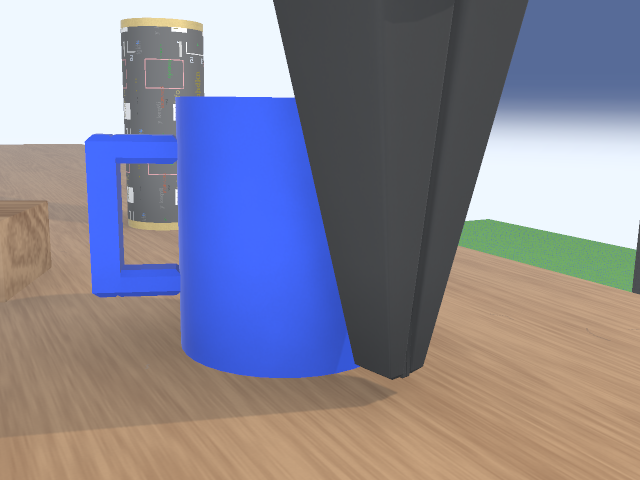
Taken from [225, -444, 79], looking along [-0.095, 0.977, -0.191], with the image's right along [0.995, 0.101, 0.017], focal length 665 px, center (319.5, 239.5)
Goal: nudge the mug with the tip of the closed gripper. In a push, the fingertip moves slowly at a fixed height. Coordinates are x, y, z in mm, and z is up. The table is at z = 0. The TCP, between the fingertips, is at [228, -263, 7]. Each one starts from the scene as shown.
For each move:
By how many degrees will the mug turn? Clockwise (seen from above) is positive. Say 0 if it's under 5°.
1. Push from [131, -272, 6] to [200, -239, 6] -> -30
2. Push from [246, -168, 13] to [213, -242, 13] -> 41
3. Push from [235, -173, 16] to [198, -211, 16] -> 0
